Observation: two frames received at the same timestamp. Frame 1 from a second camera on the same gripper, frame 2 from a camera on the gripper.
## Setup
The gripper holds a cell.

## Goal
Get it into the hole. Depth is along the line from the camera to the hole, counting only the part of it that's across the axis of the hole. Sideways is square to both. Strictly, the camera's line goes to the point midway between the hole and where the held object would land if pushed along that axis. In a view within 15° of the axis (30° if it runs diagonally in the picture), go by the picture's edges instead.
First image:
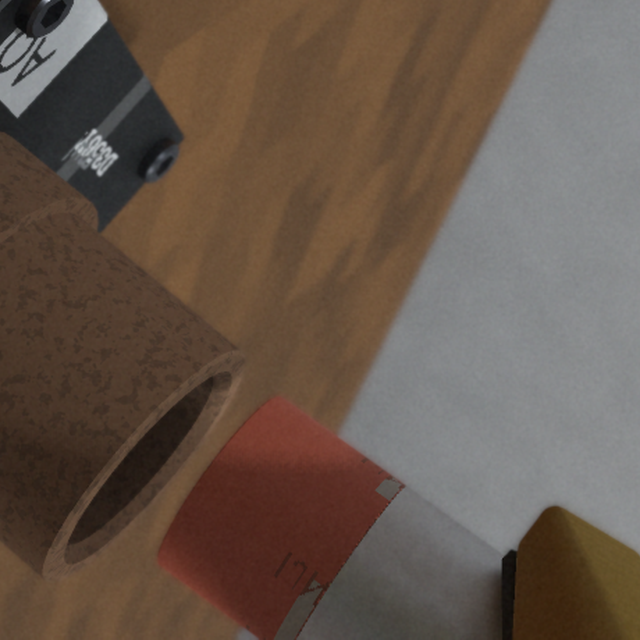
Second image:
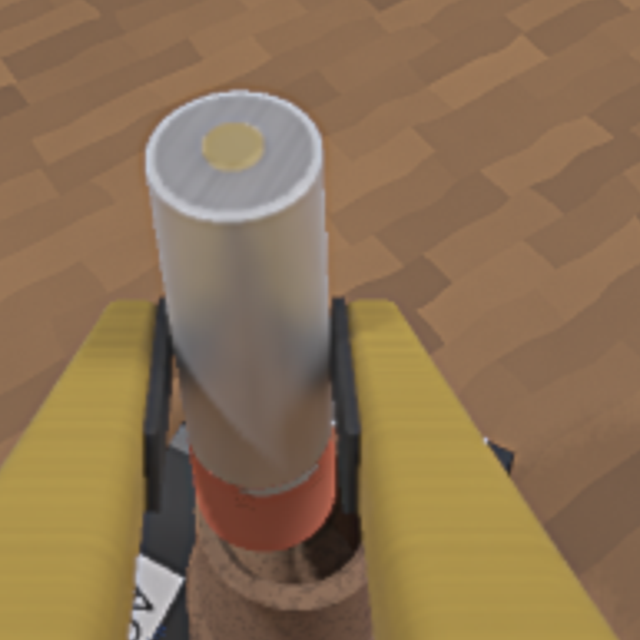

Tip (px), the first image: (218, 477)
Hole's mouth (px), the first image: (150, 467)
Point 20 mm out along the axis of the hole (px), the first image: (294, 590)
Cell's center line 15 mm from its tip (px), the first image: (335, 562)
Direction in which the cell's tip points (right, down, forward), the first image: [-0.82, -0.54, 0.16]
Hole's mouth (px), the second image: (294, 505)
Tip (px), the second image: (265, 484)
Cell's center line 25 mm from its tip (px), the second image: (256, 382)
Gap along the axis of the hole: 6.8 mm
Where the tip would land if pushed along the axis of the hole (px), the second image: (265, 507)
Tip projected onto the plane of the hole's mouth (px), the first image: (170, 436)
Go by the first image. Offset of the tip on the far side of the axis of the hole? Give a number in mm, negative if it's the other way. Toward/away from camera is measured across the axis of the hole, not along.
-2.5
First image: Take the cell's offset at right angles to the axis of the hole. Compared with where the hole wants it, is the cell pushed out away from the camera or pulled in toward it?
Pulled in
